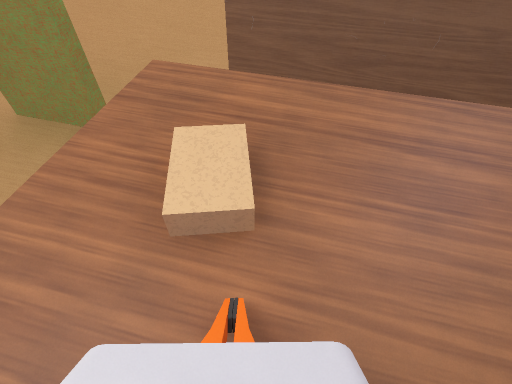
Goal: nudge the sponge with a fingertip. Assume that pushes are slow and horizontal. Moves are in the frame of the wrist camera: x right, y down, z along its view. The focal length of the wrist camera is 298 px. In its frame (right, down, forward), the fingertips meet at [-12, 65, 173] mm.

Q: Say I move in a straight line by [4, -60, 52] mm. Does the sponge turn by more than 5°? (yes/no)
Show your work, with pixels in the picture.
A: The push goes from [234, 304] to [244, 198].
In the picture, it goes mostly up.
The center of mass is at [211, 174]. Projected to the push's height, it's at [212, 181].
The push's line passes right of the center of mass.
Pushing up, right of the center of mass, turns it counterclockwise.
Answer: yes
